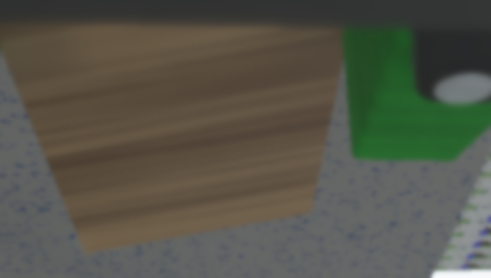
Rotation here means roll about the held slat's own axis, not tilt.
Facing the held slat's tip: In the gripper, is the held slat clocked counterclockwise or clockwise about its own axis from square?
Clockwise
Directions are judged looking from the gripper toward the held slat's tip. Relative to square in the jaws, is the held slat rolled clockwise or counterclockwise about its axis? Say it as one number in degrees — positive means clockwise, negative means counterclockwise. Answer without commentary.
-10.4
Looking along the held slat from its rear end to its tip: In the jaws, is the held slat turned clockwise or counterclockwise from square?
Counterclockwise
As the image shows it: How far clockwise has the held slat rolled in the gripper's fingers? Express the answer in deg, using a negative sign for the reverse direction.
-10.4
